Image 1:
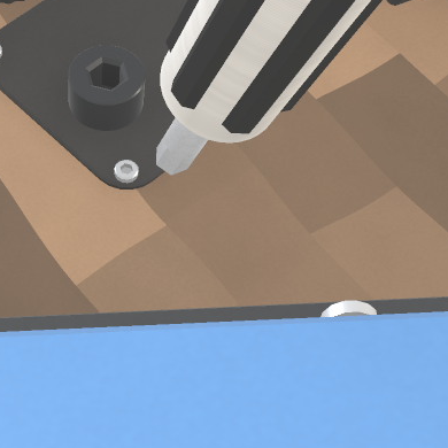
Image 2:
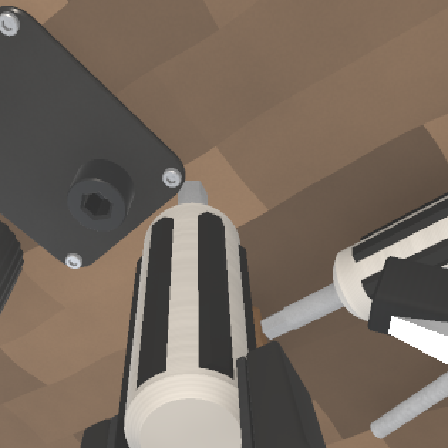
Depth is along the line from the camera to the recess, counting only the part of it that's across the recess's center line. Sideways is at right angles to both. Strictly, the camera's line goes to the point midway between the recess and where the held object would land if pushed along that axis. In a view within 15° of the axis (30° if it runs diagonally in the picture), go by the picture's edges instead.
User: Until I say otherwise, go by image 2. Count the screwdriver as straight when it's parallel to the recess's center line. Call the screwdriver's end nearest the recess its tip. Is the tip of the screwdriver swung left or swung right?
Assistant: It's swung left.
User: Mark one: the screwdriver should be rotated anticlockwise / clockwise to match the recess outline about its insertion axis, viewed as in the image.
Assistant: anticlockwise
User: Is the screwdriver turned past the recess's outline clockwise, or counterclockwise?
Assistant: clockwise
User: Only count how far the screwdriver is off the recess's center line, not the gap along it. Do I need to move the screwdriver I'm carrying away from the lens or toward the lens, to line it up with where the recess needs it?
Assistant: I need to move it away from the lens.
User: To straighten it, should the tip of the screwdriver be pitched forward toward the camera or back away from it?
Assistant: The tip should be pitched forward toward the camera.
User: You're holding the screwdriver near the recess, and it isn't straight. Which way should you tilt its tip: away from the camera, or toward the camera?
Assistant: toward
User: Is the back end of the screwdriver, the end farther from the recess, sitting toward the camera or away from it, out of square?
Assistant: Toward the camera
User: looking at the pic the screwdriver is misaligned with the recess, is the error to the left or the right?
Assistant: to the right
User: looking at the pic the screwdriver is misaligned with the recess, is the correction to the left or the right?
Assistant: to the left
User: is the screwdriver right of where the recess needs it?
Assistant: yes
